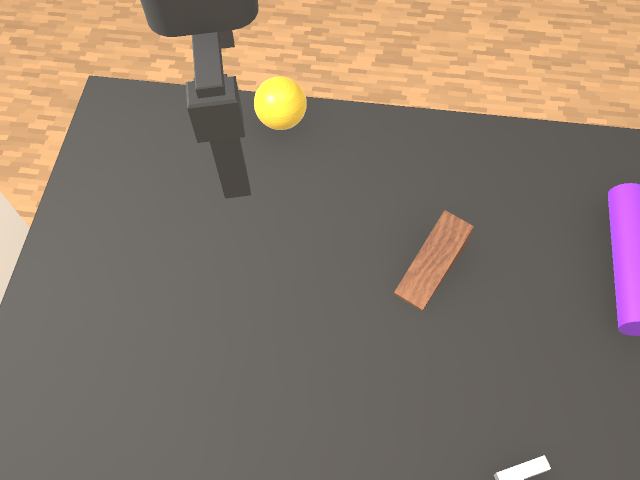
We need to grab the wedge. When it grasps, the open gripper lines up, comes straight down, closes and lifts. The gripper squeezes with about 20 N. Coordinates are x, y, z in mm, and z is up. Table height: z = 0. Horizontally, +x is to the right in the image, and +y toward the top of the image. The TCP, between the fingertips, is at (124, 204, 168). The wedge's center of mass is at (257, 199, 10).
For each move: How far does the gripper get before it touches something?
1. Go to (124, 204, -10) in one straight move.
About 169 mm
